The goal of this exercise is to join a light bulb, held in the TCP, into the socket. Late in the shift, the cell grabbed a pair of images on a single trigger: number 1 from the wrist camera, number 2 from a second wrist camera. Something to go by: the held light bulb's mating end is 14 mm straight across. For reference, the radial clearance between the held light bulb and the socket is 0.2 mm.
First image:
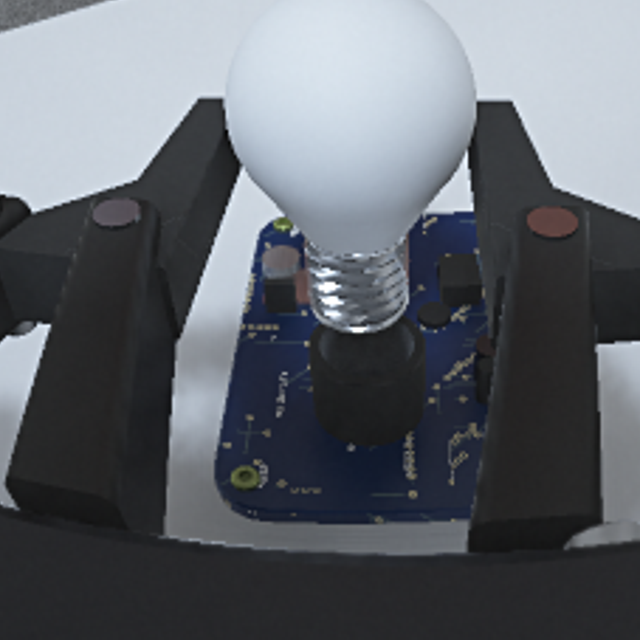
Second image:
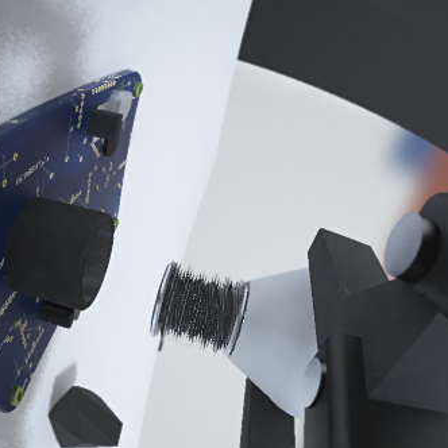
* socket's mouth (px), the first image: (366, 343)
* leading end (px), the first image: (359, 301)
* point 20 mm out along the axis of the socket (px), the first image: (363, 244)
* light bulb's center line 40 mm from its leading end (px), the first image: (348, 36)
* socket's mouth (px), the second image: (97, 262)
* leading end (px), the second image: (160, 298)
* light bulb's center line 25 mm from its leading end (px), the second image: (297, 335)
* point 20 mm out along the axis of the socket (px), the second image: (199, 291)
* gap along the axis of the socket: 13.7 mm
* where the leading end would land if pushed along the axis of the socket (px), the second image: (86, 277)
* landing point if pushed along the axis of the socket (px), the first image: (362, 367)
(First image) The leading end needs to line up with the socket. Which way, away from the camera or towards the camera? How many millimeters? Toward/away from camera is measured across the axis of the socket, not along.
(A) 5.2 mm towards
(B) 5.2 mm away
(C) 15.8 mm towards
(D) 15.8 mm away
B
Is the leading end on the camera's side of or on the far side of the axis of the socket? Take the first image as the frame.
camera's side
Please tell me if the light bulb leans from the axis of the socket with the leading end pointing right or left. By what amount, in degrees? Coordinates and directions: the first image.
0°
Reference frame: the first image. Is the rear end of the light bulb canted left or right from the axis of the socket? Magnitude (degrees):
0°
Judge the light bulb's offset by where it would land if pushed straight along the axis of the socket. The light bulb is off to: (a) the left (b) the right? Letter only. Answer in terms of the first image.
a
